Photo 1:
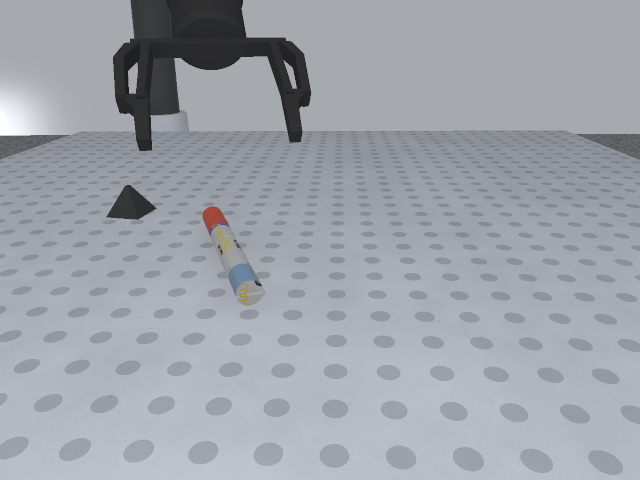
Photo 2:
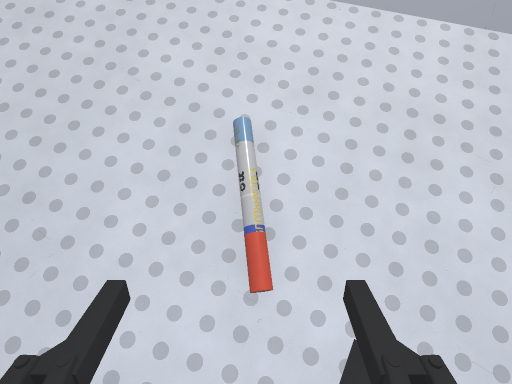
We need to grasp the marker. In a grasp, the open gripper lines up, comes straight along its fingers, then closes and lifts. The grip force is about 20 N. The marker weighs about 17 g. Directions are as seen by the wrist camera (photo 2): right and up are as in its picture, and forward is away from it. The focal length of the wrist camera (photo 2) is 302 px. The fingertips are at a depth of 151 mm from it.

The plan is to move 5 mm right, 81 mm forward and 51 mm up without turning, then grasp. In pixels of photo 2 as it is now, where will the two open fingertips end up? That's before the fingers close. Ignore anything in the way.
[178, 189] and [319, 188]

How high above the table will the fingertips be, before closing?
13 mm

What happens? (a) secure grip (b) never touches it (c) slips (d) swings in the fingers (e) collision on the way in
a

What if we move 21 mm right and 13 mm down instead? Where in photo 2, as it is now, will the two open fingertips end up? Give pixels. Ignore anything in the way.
[170, 315] and [386, 315]

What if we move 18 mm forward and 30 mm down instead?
[141, 333] and [335, 333]

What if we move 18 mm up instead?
[128, 254] and [344, 254]

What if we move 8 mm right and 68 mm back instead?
[53, 370] and [446, 370]

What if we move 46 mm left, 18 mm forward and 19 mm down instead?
[60, 313] and [253, 313]

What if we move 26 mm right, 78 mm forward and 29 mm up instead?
[206, 218] and [348, 218]

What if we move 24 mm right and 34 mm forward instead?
[190, 272] and [367, 272]
